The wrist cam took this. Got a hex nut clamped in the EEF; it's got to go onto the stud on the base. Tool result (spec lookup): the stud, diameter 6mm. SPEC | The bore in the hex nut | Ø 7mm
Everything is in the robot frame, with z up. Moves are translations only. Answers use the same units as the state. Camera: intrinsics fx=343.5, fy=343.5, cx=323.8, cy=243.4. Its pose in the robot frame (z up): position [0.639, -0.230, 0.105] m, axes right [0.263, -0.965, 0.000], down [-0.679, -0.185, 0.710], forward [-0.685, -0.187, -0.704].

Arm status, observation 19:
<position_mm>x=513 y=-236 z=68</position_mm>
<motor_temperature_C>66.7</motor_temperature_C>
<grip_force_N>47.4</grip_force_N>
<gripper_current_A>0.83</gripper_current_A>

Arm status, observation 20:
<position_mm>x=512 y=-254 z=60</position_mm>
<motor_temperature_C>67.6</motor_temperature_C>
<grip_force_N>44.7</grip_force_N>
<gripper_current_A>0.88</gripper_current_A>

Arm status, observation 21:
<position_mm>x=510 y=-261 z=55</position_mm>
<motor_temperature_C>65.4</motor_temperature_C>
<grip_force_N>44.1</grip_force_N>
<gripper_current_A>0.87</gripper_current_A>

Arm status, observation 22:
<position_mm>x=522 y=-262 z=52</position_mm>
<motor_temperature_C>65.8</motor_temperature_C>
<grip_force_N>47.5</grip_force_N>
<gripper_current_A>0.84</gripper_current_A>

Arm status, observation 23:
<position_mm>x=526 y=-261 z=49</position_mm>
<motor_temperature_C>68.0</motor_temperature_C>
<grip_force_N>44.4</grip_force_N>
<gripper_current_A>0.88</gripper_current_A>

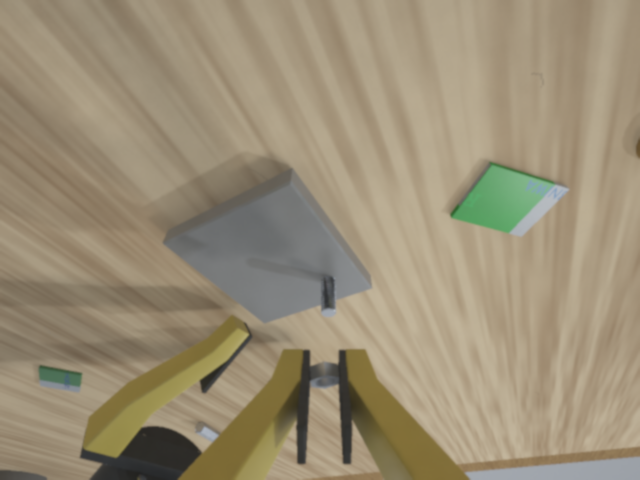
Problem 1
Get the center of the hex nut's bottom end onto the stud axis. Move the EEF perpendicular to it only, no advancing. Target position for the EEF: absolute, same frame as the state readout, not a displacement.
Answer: x=531 y=-262 z=49
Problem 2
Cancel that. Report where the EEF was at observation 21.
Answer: x=510 y=-261 z=55
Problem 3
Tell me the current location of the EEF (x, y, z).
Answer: x=526 y=-261 z=49
